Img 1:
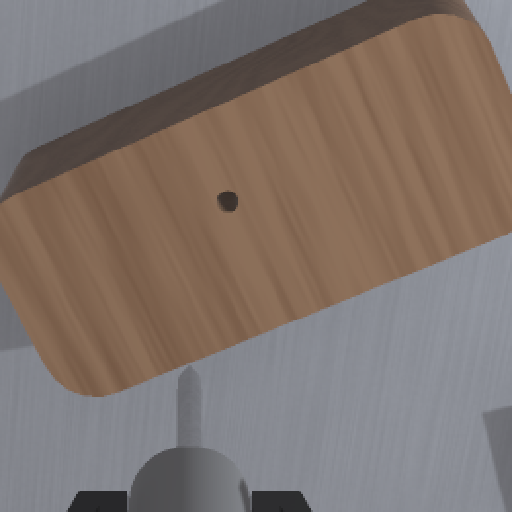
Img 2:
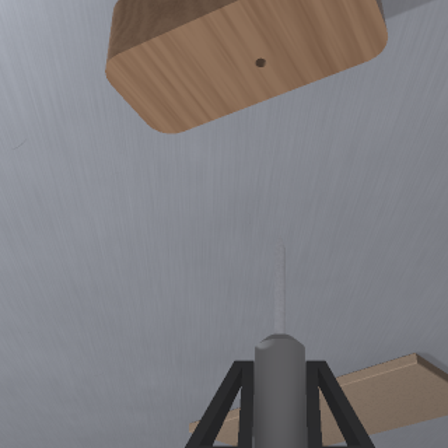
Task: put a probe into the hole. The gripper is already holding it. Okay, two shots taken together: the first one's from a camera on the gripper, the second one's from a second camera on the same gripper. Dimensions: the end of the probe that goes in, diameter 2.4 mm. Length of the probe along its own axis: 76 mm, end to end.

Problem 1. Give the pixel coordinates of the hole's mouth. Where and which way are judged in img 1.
(227, 201)
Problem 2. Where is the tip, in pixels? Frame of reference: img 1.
(189, 367)
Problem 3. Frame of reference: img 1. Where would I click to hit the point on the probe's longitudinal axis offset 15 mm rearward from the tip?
(189, 434)
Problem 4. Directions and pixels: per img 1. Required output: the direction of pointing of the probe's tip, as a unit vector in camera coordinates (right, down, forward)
[0.00, -0.36, 0.93]
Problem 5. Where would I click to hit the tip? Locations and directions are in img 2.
(279, 235)
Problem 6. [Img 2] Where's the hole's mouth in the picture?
(260, 62)
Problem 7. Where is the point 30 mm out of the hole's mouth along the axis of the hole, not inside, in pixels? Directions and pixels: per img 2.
(264, 150)
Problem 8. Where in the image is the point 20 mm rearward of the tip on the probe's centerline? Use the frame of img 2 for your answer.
(279, 316)
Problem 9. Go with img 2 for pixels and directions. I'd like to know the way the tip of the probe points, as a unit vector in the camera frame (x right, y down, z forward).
[0.00, -0.86, 0.51]
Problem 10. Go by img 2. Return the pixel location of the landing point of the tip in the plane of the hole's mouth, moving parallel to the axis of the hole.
(270, 63)
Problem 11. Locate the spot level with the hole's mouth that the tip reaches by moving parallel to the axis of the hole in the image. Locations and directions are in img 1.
(208, 199)
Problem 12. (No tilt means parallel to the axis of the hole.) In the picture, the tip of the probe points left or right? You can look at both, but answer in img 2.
right
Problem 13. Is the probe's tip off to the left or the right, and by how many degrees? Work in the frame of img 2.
The right, 2.6°
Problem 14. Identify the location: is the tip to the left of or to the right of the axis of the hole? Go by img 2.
Right
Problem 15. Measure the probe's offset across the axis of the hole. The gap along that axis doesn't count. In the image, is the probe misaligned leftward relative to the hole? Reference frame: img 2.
No
